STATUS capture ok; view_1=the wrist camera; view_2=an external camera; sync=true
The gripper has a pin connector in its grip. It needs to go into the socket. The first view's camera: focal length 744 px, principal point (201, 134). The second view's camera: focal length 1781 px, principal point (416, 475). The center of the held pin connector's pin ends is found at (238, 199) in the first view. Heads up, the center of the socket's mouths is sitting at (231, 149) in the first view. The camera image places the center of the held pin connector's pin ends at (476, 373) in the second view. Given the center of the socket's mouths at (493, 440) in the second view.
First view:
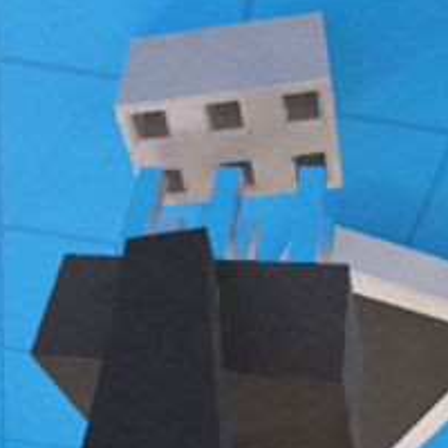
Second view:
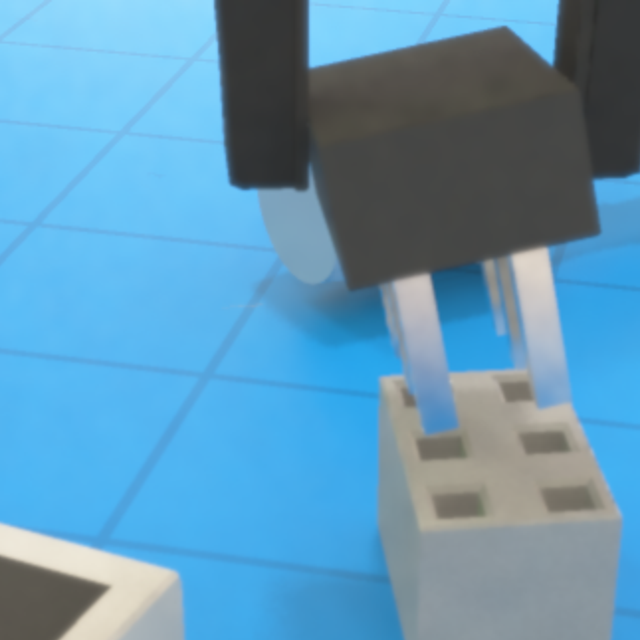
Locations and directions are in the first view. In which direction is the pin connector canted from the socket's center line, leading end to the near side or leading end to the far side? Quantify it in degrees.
Near side, 12.4°
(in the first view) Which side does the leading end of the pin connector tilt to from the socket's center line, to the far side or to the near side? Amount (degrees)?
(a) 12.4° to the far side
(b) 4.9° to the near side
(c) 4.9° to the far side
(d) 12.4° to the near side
d
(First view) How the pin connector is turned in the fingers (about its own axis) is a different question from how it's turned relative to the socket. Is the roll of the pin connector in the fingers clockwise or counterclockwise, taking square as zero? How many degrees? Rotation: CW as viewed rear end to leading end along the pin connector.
Clockwise, 0.9°
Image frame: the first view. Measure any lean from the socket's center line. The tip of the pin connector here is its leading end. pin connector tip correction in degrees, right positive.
-6.4
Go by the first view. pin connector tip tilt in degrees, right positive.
6.4
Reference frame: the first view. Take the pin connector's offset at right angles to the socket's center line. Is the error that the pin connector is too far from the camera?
Yes
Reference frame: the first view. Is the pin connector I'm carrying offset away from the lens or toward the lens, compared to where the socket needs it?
It's offset away from the lens.
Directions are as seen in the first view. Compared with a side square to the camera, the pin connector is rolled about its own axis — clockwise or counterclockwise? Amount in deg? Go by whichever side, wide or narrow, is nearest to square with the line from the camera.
Counterclockwise, 16.6°
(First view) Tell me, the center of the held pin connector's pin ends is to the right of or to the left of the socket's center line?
Right
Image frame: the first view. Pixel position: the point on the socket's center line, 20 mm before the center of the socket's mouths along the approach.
(226, 237)
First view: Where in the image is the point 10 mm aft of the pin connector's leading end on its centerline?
(228, 255)
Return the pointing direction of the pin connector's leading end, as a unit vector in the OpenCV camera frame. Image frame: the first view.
[0.18, -0.75, 0.64]
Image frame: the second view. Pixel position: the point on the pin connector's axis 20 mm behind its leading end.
(444, 199)
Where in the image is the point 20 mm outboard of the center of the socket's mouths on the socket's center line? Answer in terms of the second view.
(501, 280)
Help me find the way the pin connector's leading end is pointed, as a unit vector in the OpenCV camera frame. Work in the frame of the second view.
[0.19, 0.89, 0.41]
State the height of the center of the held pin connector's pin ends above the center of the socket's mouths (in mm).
9.4 mm
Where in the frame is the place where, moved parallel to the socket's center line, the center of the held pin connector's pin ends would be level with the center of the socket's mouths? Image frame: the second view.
(473, 446)
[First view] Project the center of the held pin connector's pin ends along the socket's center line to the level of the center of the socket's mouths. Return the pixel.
(240, 160)
